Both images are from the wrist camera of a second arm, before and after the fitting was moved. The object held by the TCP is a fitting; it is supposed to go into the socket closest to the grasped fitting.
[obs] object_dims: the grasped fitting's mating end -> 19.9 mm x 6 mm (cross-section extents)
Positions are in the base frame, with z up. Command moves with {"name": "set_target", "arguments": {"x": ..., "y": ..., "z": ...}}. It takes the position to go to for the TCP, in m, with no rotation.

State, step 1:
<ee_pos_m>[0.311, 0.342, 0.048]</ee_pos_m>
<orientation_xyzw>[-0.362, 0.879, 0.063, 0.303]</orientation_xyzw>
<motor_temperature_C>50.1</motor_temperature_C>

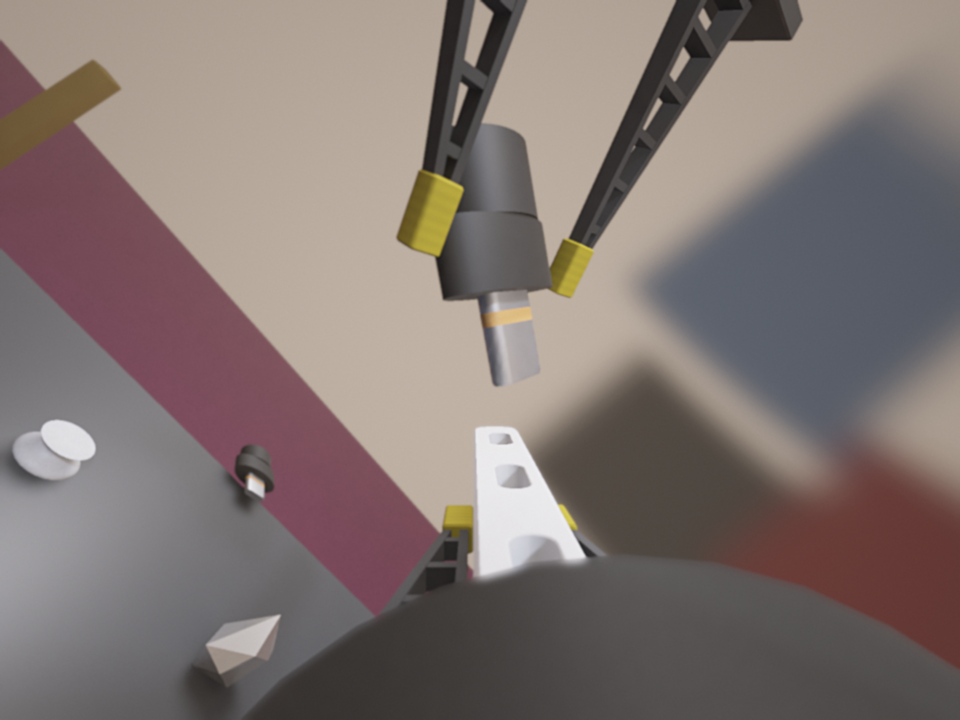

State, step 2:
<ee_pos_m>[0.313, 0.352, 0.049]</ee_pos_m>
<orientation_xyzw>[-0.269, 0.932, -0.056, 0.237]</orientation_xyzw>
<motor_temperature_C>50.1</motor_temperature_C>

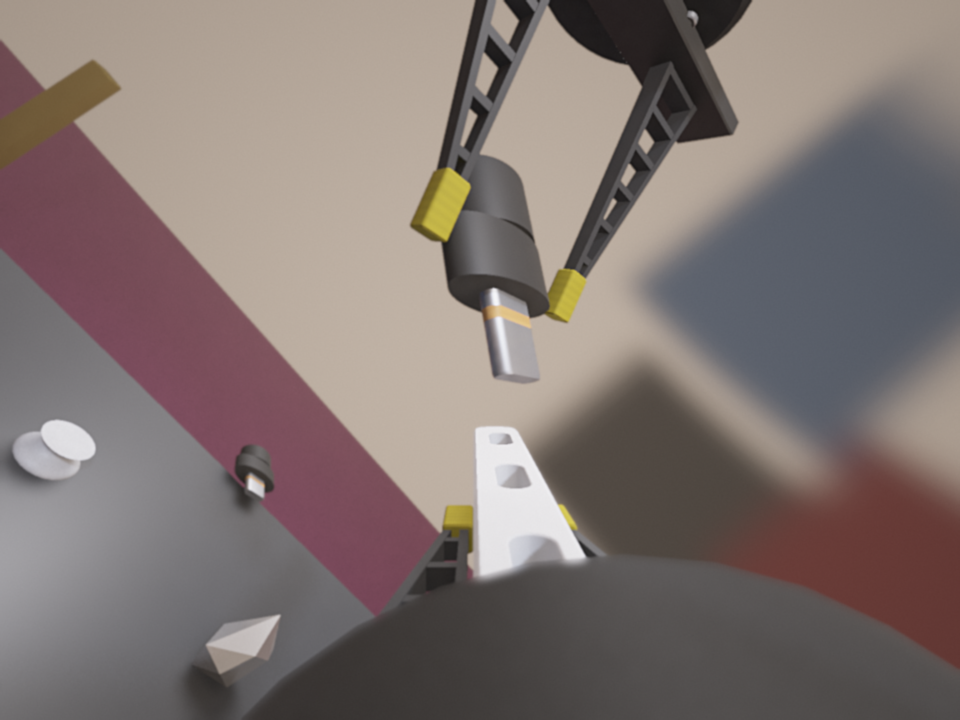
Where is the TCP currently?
[0.313, 0.352, 0.049]

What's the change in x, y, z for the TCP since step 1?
[0.002, 0.010, 0.001]

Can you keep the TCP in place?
{"name": "set_target", "arguments": {"x": 0.313, "y": 0.352, "z": 0.049}}
